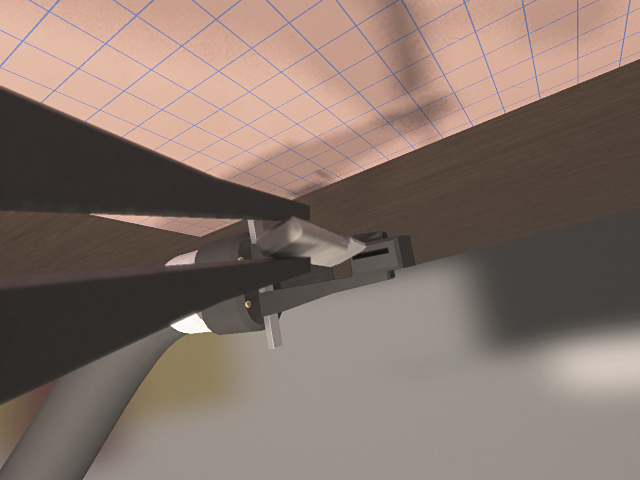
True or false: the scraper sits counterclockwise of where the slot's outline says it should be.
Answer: True.
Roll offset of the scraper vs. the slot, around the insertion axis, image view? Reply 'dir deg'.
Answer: ccw 19
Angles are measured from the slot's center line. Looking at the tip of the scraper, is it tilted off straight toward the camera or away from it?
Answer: Away
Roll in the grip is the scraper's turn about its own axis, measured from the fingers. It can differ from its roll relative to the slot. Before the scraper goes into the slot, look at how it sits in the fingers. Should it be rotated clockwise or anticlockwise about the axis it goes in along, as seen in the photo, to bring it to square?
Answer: It should be rotated clockwise.
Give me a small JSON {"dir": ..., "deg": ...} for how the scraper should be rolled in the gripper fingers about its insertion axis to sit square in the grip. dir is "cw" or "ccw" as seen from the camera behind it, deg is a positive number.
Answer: {"dir": "cw", "deg": 29}
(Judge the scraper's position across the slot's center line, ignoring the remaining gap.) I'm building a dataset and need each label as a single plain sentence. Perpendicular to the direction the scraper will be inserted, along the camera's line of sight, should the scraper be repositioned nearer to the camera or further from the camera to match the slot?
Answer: It should be repositioned nearer to the camera.
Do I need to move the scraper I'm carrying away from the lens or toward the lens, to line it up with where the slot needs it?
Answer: I need to move it toward the lens.
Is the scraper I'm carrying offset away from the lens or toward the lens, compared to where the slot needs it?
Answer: It's offset away from the lens.
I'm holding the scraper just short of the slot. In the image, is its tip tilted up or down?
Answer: Down
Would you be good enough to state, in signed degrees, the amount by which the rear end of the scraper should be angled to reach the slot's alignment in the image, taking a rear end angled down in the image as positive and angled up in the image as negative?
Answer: +6°
